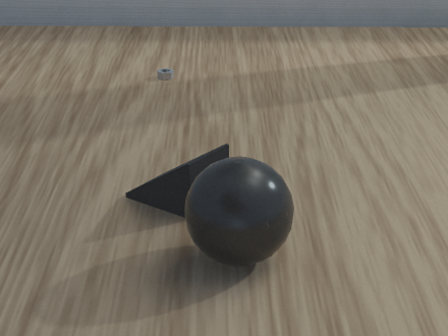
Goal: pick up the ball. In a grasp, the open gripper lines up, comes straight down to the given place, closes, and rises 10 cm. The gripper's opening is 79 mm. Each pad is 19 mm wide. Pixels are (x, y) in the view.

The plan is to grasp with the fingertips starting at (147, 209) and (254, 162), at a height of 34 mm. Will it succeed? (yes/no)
no
